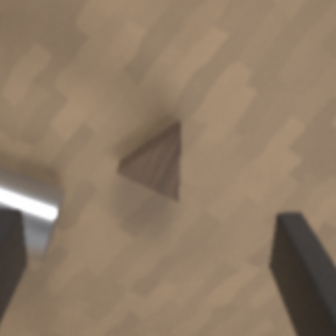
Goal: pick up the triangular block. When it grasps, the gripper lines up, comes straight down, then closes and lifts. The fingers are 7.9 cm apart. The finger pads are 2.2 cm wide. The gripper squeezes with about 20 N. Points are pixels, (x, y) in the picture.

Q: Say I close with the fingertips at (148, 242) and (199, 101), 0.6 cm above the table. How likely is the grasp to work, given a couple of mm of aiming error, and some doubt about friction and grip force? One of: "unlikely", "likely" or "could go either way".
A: likely
